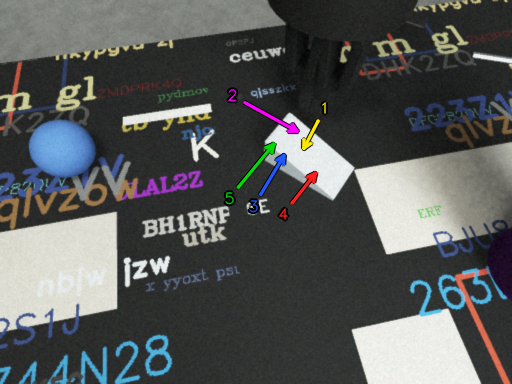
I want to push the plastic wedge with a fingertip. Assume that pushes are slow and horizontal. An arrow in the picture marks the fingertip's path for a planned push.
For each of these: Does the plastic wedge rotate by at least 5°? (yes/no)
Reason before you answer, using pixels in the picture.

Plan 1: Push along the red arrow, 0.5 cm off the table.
Center of mass: (300, 153)
Path: (292, 202) to (315, 173)
Looking along the push, its line passes 1.8 cm right of the center of mass.
Pushing on the right turns it counterclockwise.
Answer: yes
